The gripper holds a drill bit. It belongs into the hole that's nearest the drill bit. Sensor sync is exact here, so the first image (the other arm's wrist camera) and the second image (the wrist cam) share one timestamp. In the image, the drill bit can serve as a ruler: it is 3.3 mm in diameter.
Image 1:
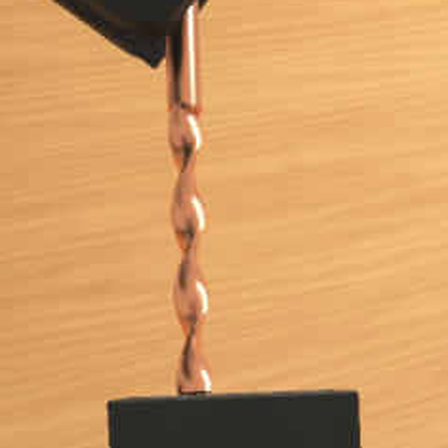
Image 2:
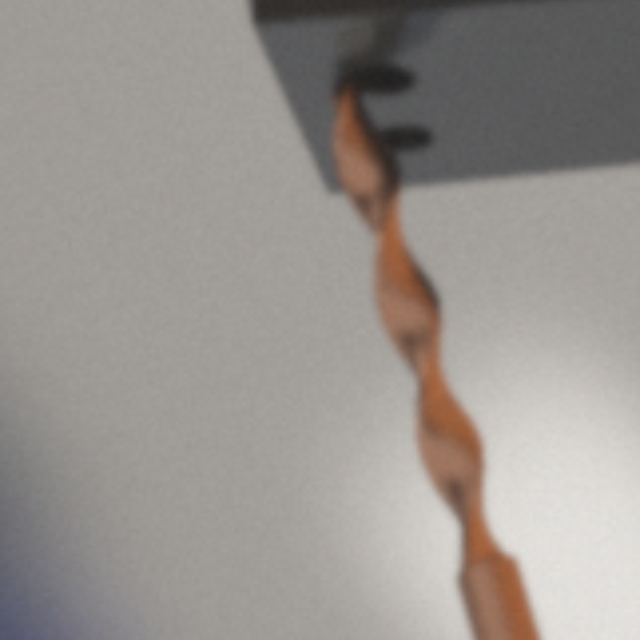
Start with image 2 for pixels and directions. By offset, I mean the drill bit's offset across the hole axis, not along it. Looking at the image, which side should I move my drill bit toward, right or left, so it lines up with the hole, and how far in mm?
Right, 2.0 mm

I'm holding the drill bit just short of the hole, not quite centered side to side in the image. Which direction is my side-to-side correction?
Rightward.

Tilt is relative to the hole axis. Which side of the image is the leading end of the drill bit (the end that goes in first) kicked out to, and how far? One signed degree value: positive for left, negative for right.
11°
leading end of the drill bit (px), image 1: (194, 393)
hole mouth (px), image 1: (195, 396)
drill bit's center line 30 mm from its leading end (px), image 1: (184, 95)
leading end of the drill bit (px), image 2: (345, 89)
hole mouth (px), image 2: (382, 81)
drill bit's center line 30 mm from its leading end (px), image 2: (495, 599)
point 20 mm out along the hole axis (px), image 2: (403, 423)
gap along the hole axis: 0.3 mm
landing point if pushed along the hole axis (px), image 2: (345, 84)
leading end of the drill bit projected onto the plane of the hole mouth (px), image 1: (194, 396)
